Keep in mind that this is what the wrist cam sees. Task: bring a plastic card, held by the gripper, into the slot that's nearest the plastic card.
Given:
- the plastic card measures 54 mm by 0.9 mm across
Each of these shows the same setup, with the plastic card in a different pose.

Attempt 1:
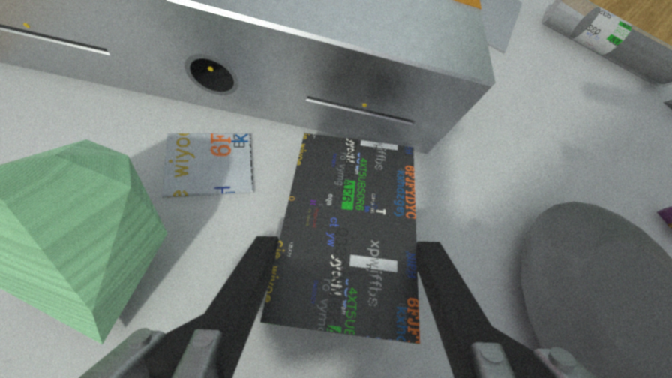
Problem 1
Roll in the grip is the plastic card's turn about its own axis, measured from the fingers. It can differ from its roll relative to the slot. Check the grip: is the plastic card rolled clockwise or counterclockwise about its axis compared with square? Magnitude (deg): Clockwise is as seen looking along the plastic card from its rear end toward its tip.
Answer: Clockwise, 5°

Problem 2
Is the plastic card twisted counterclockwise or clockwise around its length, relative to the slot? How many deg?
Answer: Counterclockwise, 10°

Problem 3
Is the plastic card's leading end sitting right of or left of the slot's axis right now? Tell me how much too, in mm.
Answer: Left, 0.5 mm

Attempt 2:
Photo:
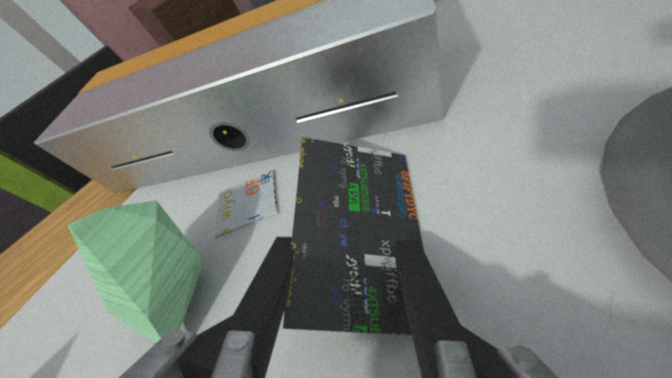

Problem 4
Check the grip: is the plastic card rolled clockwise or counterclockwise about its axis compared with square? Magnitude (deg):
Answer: Clockwise, 15°

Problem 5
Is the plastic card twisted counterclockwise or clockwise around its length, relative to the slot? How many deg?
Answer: Clockwise, 33°

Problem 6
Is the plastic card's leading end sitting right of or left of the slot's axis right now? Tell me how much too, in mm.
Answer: Right, 6.2 mm
